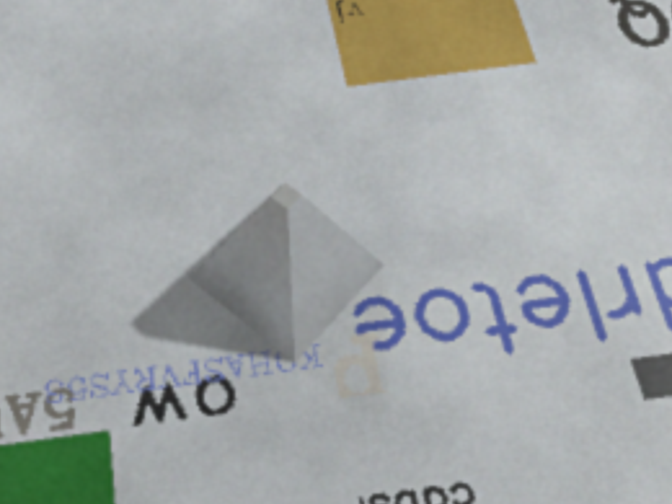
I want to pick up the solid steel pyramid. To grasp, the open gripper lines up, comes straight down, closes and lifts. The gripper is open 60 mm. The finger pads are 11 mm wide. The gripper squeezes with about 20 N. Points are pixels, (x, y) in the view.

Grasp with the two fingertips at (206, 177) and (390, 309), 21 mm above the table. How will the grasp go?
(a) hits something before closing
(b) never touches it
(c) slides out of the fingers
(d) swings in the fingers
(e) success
e
